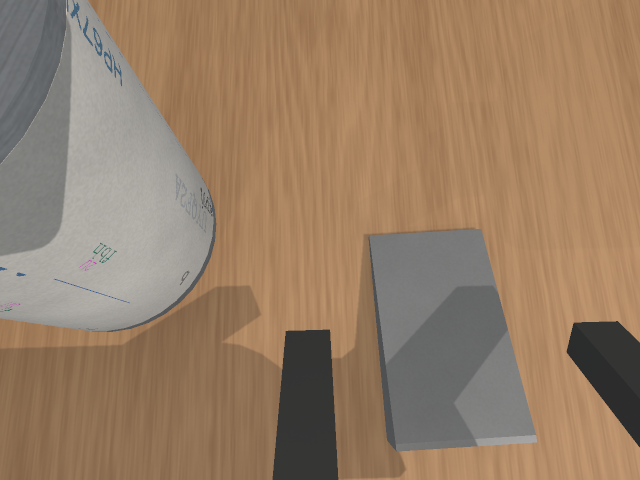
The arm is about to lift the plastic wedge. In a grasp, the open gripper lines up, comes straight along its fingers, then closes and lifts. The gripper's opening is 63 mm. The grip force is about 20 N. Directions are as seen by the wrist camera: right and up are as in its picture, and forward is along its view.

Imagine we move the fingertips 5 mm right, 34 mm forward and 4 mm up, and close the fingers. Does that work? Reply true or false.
true

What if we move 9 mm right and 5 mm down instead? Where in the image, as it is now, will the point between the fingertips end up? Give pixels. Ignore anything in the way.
[483, 359]

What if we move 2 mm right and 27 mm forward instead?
[433, 321]

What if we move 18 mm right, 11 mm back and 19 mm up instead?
[539, 272]
